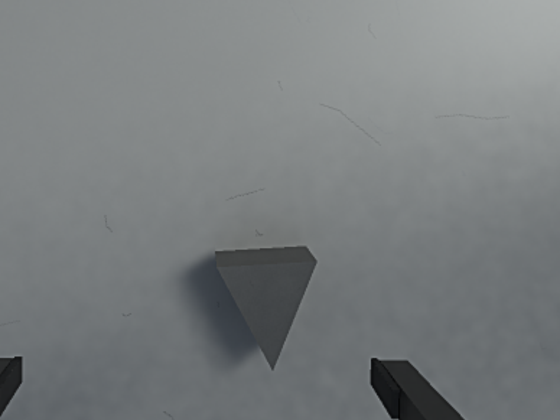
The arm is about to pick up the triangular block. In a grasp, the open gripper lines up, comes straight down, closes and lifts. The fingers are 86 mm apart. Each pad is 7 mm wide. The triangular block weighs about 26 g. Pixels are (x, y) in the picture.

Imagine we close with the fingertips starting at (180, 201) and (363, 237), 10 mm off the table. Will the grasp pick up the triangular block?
No
